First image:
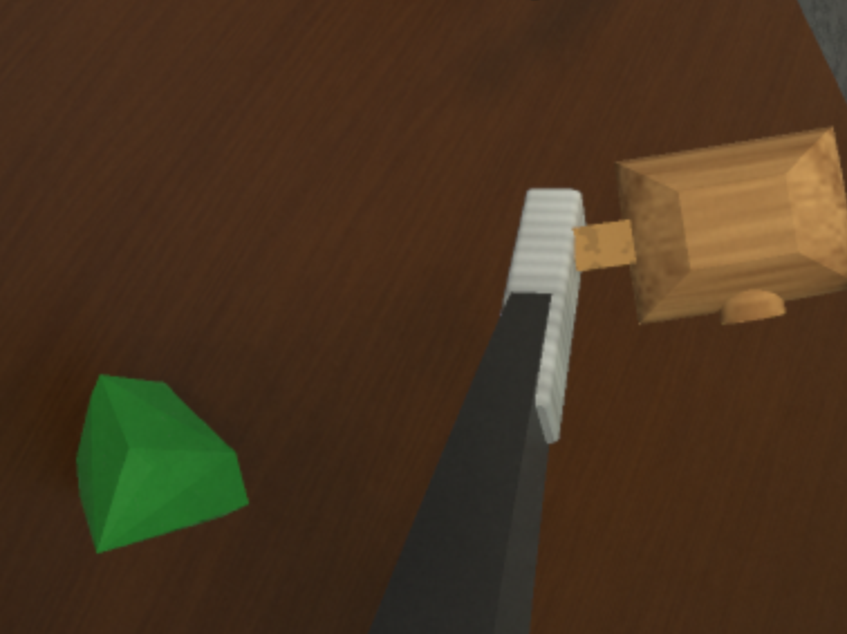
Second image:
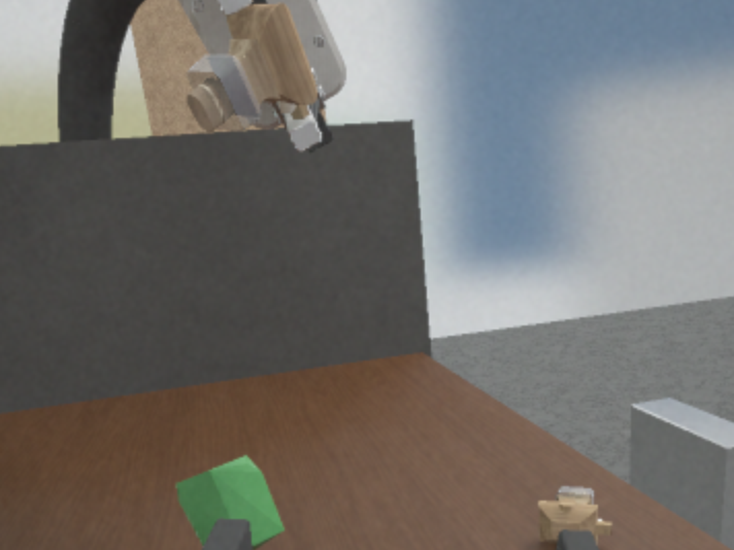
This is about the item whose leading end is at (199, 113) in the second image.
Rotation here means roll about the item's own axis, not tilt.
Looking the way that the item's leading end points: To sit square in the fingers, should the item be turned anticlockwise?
no
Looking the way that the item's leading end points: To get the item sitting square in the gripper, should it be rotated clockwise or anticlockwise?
clockwise
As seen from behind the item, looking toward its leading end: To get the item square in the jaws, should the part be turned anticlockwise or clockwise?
clockwise
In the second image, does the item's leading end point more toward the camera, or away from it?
toward
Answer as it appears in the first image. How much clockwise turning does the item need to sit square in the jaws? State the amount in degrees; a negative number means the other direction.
+9.3
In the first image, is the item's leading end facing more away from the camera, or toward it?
away
